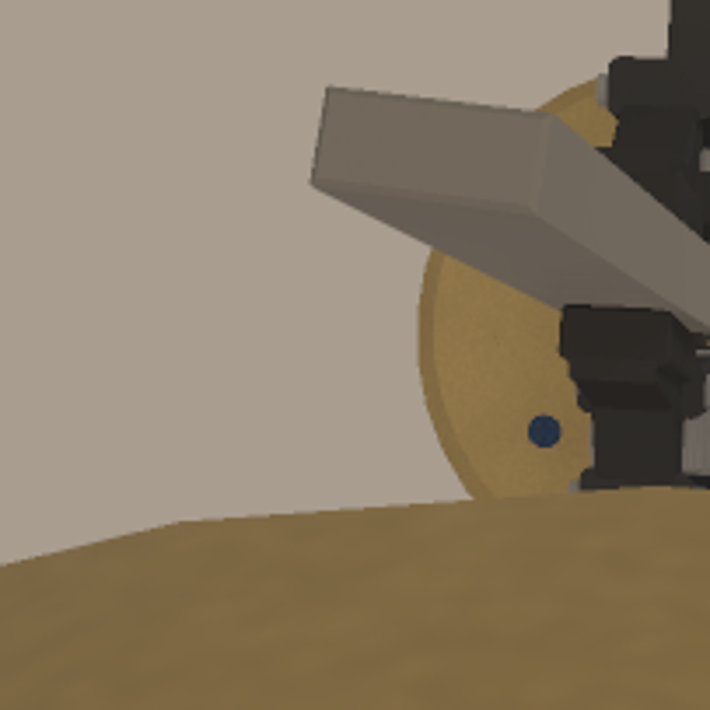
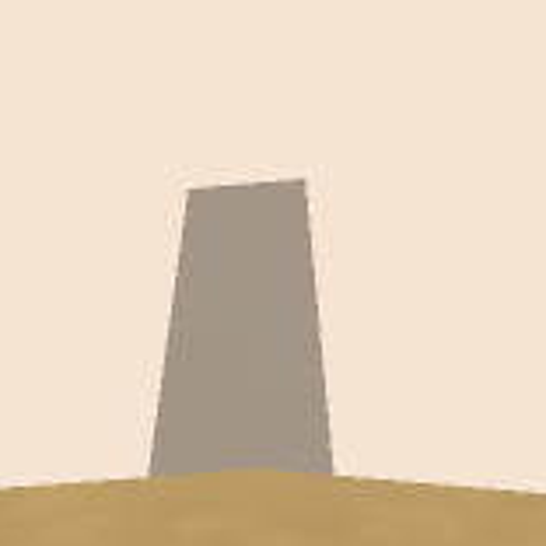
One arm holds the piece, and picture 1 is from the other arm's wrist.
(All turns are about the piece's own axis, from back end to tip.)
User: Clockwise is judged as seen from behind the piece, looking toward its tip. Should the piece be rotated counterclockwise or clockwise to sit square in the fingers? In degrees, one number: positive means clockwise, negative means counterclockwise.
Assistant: +5
